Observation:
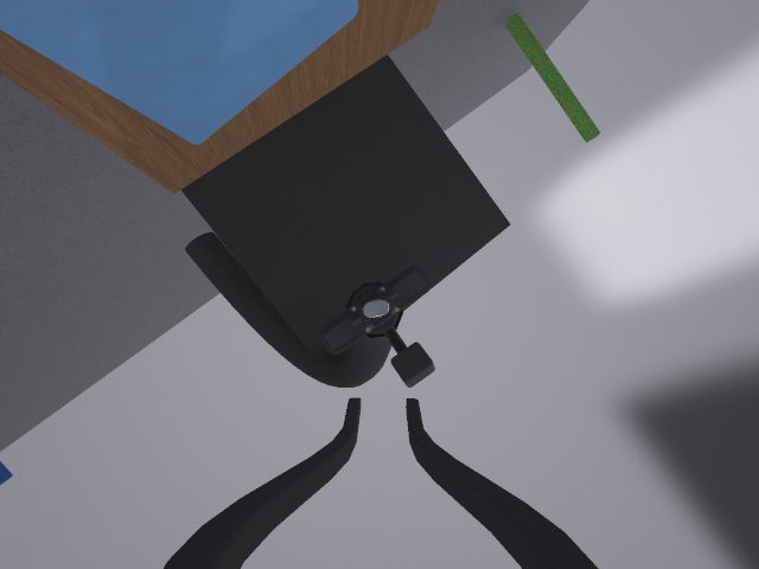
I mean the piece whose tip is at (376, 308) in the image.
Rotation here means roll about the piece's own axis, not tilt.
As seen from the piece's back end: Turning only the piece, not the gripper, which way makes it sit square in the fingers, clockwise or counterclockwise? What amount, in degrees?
clockwise, 24°
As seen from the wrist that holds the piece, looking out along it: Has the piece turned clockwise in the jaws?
no
